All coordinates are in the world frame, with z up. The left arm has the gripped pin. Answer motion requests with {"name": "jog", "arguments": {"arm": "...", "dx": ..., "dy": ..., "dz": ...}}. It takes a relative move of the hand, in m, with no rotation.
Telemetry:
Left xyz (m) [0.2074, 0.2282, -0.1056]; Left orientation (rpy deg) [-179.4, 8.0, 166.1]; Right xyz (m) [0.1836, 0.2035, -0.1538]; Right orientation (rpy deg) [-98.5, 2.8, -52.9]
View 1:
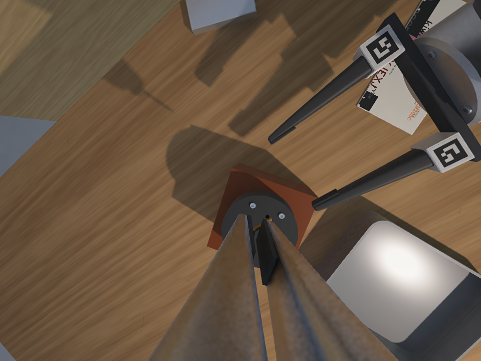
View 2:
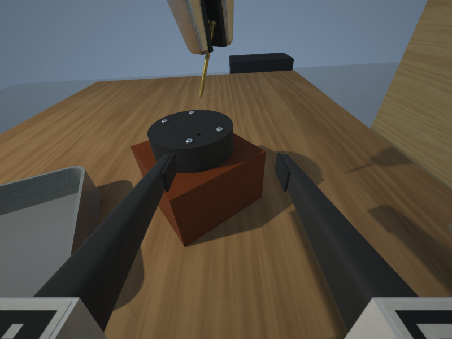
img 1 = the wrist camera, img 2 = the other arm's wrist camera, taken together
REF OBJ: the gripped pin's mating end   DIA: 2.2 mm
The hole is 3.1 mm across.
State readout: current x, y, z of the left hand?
[0.2074, 0.2282, -0.1056]
